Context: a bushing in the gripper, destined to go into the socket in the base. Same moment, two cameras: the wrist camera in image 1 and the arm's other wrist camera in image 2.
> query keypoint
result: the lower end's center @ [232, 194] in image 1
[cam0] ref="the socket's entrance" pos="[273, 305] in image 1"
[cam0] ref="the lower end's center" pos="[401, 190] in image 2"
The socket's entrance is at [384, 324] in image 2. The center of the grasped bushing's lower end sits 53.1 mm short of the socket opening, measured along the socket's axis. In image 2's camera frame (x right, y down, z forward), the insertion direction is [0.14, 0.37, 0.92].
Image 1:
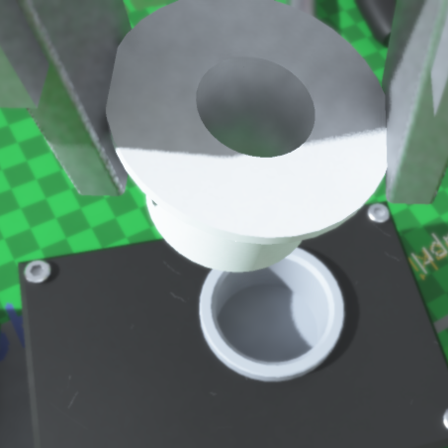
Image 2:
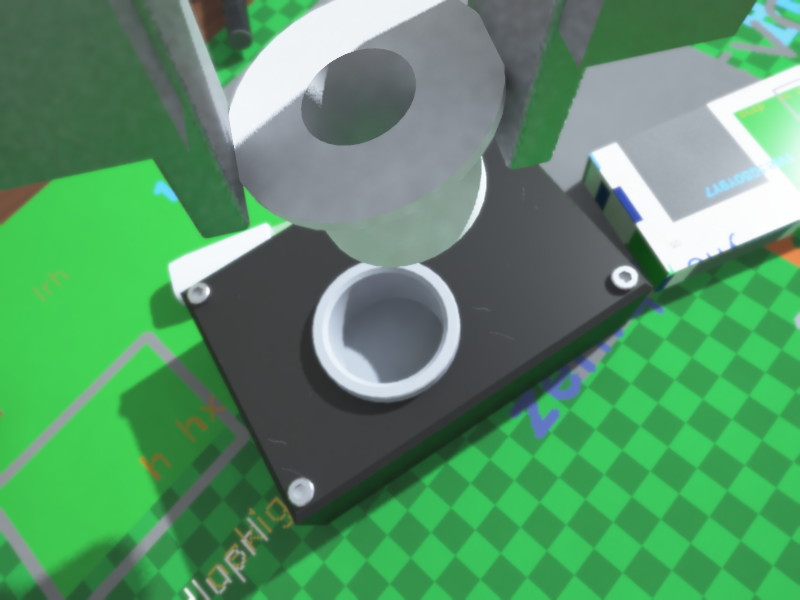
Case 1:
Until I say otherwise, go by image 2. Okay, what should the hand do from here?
Swing the bushing's rear end 7 degrees to the right and 3 degrees toward the viewer, pivoting on its lower end. Shift the bushing 12.3 mm to the left and 1.9 mm toward the viewer. Then slide it straight in.
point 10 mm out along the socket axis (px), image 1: [277, 289]
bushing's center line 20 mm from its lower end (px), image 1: [252, 122]
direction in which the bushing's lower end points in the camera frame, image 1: [-0.23, 0.34, 0.91]
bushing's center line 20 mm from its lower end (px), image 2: [365, 113]
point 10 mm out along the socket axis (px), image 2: [377, 310]
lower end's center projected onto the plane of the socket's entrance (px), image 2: [427, 302]
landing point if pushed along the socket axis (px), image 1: [226, 310]
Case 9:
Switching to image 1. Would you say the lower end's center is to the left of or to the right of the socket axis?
left
